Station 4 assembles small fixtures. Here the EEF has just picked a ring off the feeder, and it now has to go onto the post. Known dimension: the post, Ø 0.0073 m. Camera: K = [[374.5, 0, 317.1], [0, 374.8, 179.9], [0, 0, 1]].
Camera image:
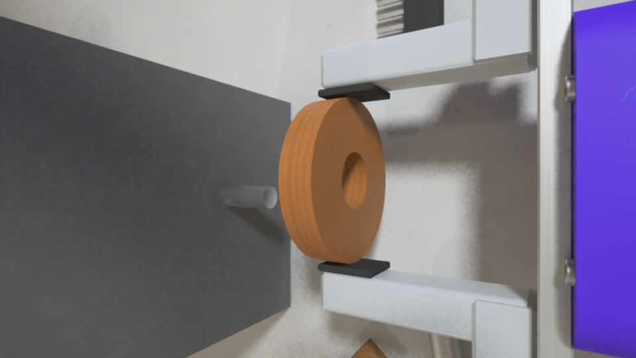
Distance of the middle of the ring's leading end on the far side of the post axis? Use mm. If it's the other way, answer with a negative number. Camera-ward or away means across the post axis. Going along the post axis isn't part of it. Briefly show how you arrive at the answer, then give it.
Leading end at [325, 180], post at [270, 197]
Gap along the axis ≈ 19.2 mm
Pushed straight on, it lands at [275, 180]
Its miss has a component of 5.2 px away from the camera
Scale that way ≈ 1.92 px/mm
Offset = 5.2 / 1.92 = 2.7 mm
=> 2.7

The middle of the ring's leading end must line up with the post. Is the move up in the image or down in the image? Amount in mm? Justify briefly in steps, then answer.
Leading end at [325, 180], post at [270, 197]
Gap along the axis ≈ 19.2 mm
Pushed straight on, it lands at [275, 180]
Its miss has a component of 17.1 px up in the image
Scale that way ≈ 3.06 px/mm
Offset = 17.1 / 3.06 = 5.6 mm
=> Down, 5.6 mm
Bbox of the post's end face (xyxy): [263, 186, 277, 208]
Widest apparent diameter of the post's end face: 22 px
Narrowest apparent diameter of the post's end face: 14 px
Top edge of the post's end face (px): [270, 186]
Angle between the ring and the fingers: 0°
